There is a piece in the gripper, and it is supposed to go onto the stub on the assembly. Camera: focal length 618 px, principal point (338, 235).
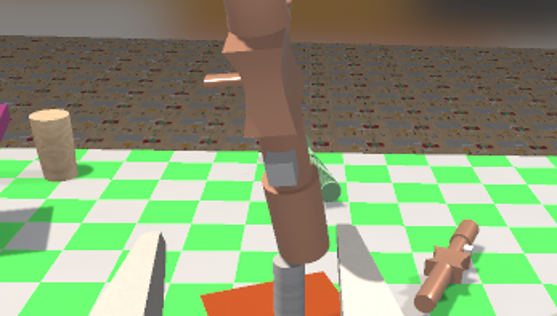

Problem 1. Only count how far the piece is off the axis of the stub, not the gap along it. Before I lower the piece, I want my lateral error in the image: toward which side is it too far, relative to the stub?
The right.
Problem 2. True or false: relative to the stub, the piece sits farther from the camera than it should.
True
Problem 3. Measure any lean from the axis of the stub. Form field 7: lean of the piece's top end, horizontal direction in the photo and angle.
Left, 8.6°
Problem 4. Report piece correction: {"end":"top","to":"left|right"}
{"end":"top","to":"right"}
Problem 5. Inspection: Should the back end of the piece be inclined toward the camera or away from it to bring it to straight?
The back end should be inclined 14.4° away from the camera.
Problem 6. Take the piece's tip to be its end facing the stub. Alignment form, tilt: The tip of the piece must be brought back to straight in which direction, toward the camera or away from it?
The tip must be brought back 14.4° toward the camera.
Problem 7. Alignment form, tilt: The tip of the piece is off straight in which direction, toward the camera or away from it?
The tip is off straight by 14.4° away from the camera.
